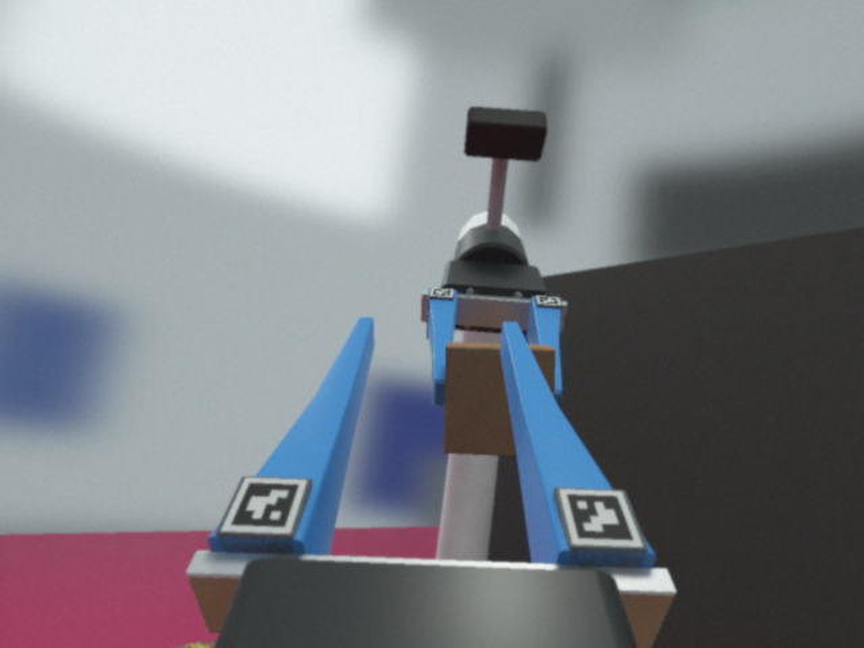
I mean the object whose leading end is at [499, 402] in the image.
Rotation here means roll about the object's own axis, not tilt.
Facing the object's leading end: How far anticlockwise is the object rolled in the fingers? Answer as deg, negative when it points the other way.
3
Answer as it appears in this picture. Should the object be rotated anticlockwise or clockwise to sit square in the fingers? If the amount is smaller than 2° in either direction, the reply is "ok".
clockwise
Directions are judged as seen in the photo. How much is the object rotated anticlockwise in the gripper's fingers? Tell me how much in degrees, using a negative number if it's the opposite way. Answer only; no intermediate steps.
3
